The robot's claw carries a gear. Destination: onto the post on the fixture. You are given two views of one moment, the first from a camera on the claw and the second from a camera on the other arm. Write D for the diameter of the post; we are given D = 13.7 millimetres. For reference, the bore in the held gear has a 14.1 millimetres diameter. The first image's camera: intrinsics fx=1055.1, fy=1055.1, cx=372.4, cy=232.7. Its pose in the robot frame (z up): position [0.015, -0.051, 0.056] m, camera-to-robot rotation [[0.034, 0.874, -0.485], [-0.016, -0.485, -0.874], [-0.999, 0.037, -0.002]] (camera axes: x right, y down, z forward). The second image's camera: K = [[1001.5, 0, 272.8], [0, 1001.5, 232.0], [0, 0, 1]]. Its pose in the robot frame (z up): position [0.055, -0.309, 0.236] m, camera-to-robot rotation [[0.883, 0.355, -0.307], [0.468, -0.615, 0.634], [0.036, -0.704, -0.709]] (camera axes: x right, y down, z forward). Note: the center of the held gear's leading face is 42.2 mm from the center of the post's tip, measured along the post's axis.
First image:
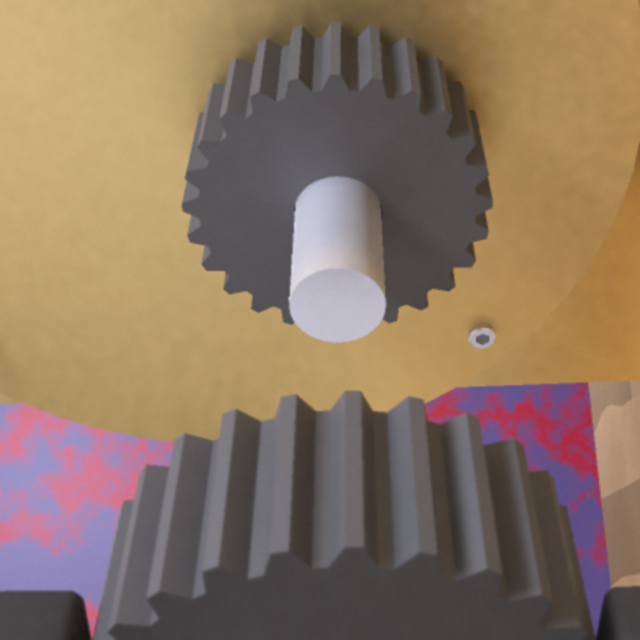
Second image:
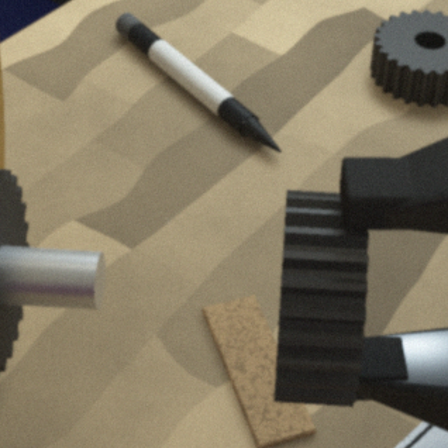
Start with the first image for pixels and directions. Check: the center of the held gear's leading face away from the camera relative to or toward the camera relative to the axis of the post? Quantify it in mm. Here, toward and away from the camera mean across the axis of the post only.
Away, 0.1 mm

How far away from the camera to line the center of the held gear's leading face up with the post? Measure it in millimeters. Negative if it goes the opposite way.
-0.1
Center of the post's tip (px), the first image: (337,306)
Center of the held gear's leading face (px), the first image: (344,553)
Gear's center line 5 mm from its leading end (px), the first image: (344,592)
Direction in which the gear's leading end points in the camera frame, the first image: [-0.02, -0.59, 0.81]
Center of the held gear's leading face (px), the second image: (280,295)
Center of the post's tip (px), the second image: (100,280)
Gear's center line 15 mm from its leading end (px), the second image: (344,298)
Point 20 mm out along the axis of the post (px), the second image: (185,286)
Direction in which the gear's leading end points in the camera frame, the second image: [-1.00, -0.06, 0.01]
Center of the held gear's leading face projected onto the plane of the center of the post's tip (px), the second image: (100,284)
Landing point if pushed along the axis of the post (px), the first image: (344,306)
